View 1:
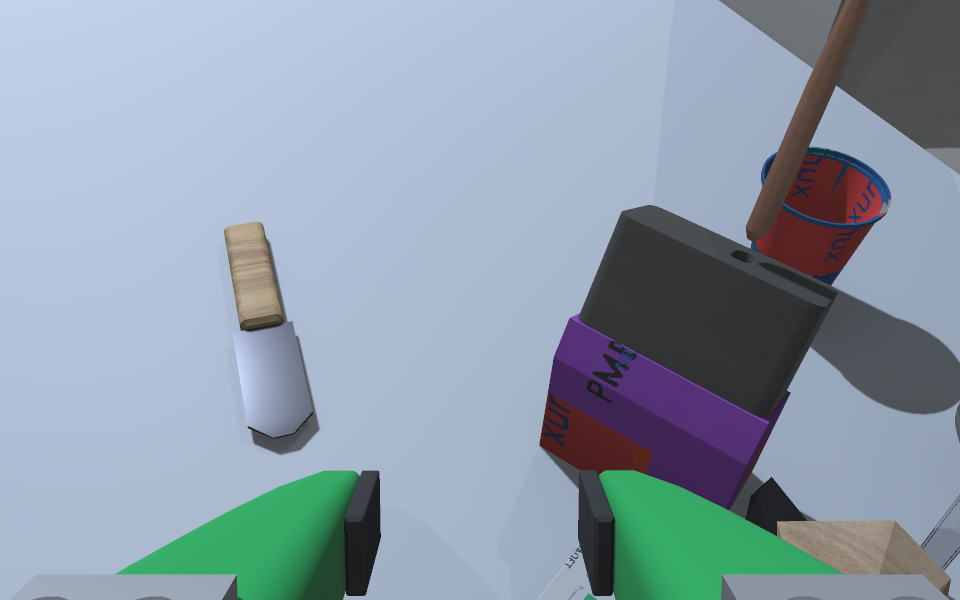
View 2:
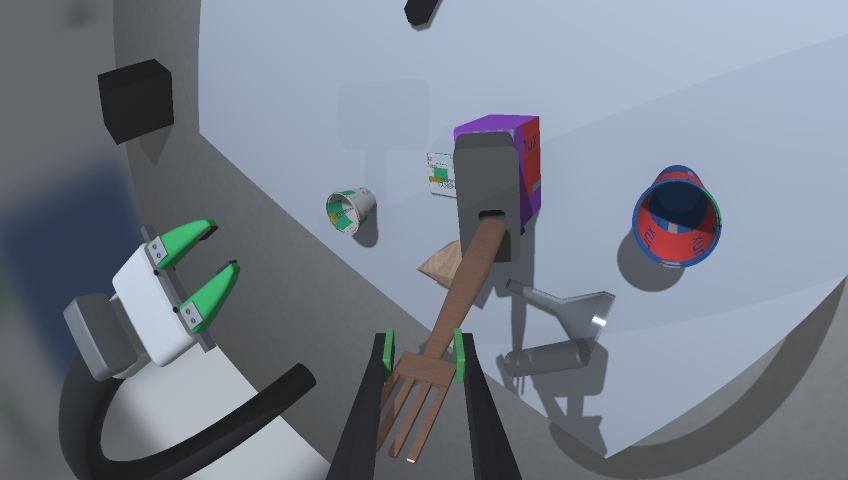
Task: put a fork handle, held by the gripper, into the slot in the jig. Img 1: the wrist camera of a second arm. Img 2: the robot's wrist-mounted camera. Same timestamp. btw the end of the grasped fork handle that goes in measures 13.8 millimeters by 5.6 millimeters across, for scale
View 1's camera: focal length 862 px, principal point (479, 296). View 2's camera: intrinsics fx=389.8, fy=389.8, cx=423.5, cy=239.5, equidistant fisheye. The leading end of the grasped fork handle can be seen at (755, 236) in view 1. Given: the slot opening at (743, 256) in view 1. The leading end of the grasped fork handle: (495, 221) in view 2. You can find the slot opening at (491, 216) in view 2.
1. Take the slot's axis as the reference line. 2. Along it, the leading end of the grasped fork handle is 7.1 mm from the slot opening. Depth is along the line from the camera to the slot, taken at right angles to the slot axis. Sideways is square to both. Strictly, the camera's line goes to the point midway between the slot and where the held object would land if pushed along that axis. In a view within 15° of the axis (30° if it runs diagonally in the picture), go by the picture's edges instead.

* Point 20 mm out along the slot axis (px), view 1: (770, 200)
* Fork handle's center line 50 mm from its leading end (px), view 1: (818, 92)
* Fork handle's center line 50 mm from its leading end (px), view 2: (473, 270)
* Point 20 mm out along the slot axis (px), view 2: (493, 231)
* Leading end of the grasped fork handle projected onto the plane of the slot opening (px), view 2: (494, 216)
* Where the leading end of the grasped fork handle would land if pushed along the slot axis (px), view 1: (745, 256)
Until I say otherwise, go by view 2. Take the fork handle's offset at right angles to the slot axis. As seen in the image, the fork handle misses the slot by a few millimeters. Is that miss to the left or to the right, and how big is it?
To the right, 1.7 mm
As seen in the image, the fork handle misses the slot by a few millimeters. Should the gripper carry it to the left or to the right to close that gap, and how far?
To the left, 1.7 mm
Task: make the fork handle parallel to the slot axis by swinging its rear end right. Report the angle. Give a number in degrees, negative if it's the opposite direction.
+13
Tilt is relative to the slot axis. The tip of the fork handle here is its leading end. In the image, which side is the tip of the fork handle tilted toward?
Right
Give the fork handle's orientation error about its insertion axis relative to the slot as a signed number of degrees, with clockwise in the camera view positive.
6°
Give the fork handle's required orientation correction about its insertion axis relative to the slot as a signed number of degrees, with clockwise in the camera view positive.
-6°
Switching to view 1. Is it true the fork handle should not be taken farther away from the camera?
Yes
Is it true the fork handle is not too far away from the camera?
No
